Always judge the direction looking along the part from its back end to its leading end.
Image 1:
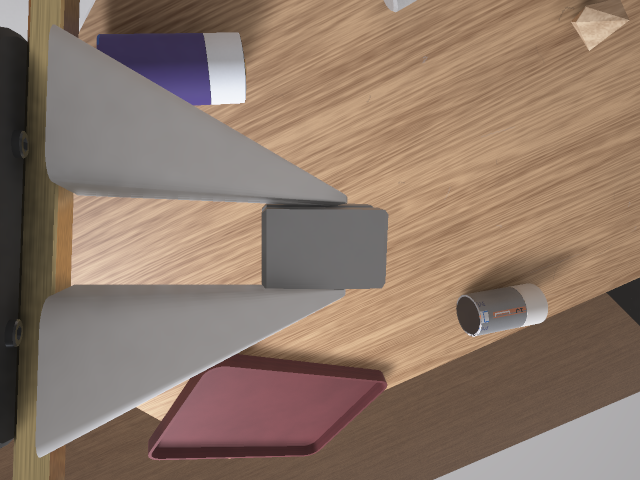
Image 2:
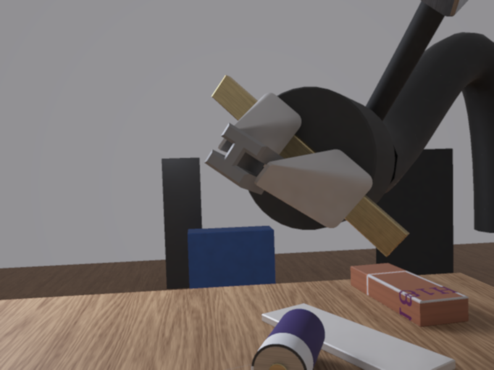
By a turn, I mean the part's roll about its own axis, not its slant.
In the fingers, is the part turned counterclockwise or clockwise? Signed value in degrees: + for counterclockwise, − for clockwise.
-9.6

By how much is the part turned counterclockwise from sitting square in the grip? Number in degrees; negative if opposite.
-9.6
